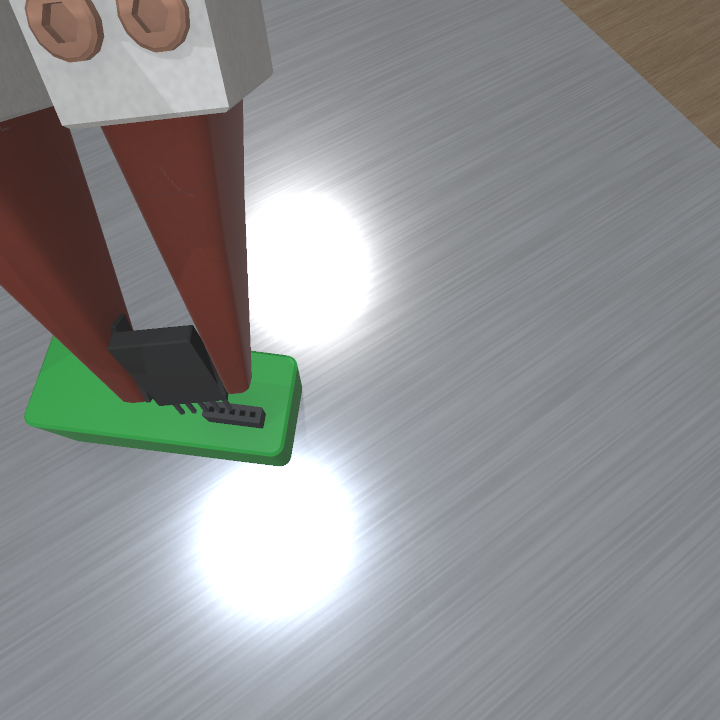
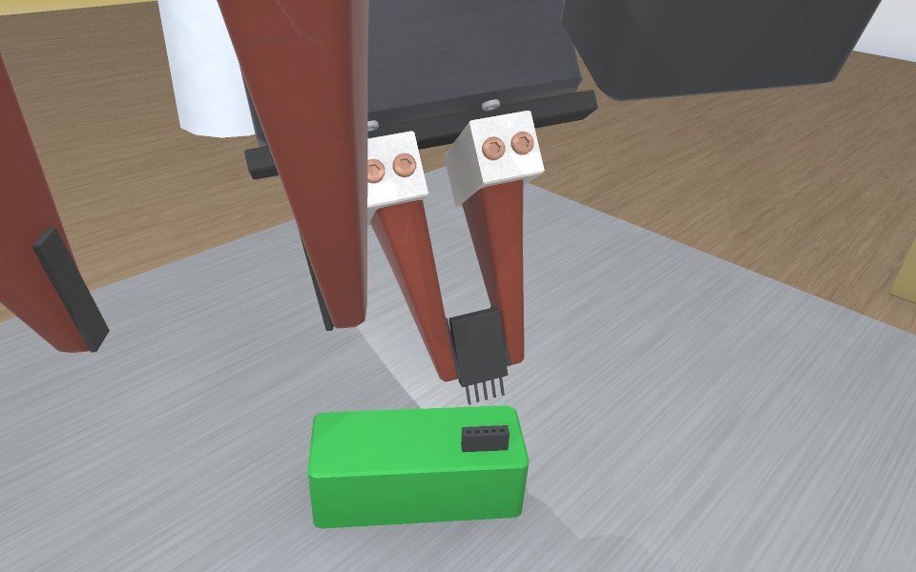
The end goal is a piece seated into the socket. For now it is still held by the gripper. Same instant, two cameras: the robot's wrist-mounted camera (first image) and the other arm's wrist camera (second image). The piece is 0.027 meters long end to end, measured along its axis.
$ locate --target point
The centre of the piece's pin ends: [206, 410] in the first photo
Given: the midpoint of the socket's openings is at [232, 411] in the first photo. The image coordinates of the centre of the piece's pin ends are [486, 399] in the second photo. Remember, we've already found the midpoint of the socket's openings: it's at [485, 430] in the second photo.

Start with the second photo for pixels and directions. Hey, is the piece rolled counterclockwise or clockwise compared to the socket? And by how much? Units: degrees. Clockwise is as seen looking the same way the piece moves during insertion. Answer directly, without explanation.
Counterclockwise, 10 degrees
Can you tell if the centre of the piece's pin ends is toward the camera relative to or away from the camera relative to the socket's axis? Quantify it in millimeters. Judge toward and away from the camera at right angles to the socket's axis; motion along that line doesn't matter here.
Toward, 3.9 mm
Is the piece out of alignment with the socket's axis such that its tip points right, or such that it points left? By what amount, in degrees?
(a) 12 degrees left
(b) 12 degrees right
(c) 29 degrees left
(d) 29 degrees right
b
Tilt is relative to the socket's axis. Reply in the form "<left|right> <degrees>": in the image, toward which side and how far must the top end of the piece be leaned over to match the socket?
right 12
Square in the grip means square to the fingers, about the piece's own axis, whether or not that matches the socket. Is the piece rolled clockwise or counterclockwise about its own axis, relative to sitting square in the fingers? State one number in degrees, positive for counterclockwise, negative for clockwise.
0
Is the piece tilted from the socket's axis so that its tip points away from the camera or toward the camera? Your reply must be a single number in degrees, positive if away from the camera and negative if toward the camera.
-11
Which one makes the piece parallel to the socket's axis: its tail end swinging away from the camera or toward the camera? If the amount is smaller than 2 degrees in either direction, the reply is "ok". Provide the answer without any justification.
Toward
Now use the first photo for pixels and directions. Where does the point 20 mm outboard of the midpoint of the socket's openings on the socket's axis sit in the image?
[212, 390]
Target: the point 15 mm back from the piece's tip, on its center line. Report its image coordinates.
[178, 373]
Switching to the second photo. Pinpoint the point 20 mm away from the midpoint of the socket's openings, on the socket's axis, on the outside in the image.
[490, 380]
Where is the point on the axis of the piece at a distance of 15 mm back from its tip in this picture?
[479, 352]
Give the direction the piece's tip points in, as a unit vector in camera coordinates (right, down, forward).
[0.14, 0.93, 0.34]
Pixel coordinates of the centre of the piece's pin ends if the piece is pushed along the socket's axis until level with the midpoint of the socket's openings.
[482, 439]
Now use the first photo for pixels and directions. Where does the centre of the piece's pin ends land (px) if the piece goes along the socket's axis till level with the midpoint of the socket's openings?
[223, 425]
